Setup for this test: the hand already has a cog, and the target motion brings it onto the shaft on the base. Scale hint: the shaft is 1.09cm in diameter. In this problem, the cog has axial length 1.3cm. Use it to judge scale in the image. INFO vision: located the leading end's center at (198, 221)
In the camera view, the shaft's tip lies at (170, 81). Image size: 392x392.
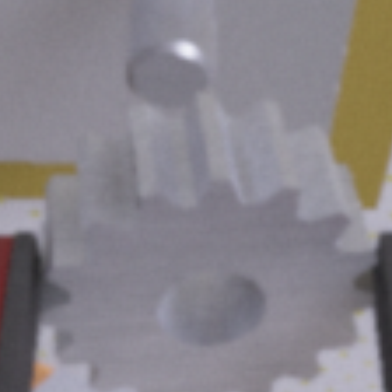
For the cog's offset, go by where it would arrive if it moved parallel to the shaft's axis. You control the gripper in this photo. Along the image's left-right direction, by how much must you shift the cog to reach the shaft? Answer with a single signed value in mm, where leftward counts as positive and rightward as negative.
+3.5 mm
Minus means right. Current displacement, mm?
-3.5 mm
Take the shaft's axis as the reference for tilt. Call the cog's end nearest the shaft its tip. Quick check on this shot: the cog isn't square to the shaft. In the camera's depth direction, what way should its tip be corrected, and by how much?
Toward the camera, 6.7°
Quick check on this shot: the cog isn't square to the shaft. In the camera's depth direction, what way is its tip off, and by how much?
Away from the camera, 6.7°
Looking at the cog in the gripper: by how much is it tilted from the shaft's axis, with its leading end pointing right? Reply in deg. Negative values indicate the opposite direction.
-6.4
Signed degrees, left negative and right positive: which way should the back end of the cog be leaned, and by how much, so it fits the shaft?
-6.4°
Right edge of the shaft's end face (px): (207, 82)
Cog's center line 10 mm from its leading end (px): (208, 287)
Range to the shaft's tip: 13.0 cm
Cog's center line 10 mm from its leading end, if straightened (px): (197, 294)
